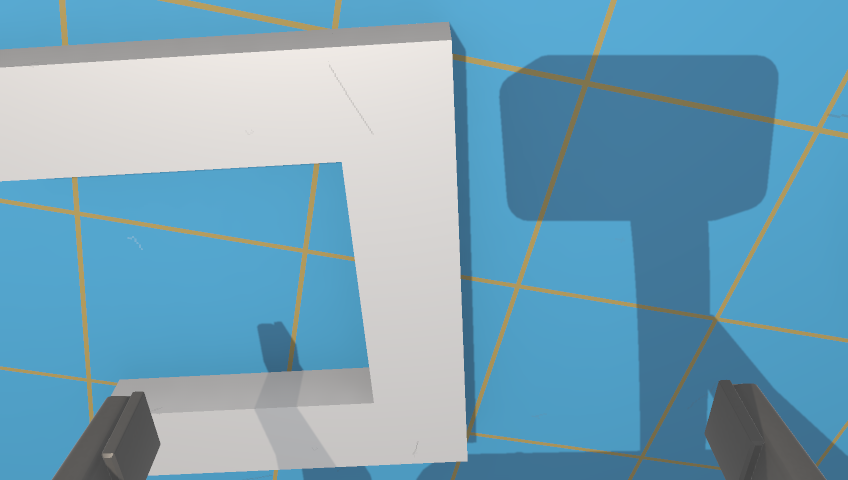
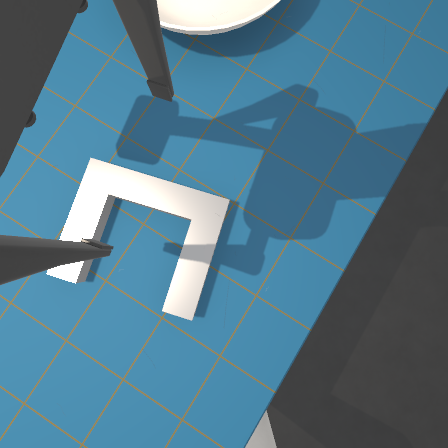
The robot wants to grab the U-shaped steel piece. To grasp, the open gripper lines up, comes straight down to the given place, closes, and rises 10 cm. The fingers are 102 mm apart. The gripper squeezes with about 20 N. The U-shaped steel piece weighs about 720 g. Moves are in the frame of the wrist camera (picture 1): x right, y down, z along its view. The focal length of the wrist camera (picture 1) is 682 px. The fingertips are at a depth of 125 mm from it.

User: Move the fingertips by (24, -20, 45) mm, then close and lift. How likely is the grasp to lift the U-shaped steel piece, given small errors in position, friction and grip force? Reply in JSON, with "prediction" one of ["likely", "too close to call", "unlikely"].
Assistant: {"prediction": "too close to call"}

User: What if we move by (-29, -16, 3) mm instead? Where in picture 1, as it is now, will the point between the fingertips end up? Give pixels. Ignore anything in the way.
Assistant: (278, 323)

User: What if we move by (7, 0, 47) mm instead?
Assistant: (455, 365)

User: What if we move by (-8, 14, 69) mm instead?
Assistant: (401, 399)

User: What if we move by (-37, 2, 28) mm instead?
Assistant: (267, 391)

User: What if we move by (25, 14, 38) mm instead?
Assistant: (533, 430)
